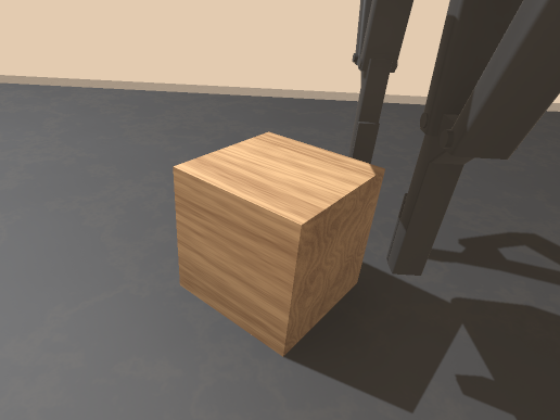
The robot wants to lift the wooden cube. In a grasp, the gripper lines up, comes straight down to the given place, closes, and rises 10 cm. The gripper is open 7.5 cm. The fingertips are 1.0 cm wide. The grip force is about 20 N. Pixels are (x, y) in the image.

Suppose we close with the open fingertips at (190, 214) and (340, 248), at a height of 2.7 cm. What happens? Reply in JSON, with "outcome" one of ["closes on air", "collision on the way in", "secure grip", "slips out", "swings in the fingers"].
{"outcome": "collision on the way in"}
